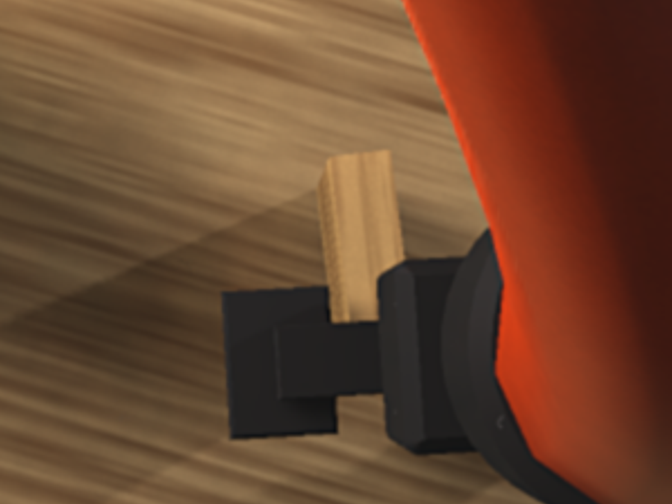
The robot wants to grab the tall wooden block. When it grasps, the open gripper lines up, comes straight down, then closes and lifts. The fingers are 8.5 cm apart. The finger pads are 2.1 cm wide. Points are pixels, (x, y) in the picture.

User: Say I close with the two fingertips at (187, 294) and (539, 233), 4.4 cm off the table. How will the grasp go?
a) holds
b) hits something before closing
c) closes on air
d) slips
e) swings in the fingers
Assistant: a
